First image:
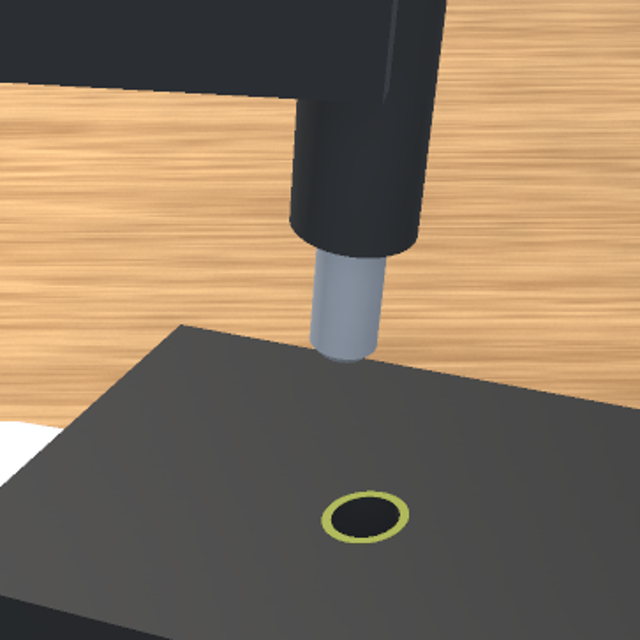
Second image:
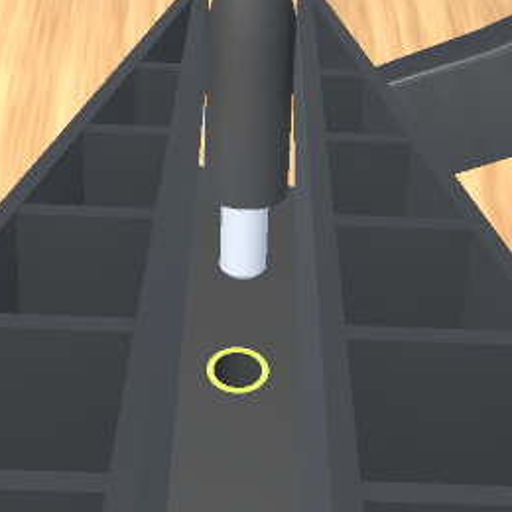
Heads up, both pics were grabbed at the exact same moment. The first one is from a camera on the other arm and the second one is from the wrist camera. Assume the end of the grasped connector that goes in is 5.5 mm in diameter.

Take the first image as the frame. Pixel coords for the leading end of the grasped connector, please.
[342, 349]

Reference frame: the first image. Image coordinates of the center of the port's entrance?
[365, 517]

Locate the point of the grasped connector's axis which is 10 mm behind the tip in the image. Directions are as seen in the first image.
[352, 238]

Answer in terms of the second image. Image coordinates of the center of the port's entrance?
[237, 370]

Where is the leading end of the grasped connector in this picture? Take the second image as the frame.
[242, 271]

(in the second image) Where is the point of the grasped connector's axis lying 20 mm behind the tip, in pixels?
[248, 119]

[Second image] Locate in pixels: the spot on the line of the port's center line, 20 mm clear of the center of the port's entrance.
[243, 251]

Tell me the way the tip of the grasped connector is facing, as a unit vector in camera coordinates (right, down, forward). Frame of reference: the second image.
[-0.04, 0.91, 0.42]

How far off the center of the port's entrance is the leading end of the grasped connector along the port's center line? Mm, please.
17 mm

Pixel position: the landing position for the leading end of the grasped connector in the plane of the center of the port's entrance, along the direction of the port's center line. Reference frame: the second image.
[237, 370]

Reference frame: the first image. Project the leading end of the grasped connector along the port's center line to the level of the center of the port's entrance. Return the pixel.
[364, 517]

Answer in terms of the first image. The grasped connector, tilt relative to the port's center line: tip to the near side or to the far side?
Far side

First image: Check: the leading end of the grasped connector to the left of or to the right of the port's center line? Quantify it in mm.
0 mm

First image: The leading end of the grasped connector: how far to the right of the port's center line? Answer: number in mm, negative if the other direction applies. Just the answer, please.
0

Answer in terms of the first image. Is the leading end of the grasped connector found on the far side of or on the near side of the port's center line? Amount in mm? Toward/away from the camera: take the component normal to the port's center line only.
0 mm
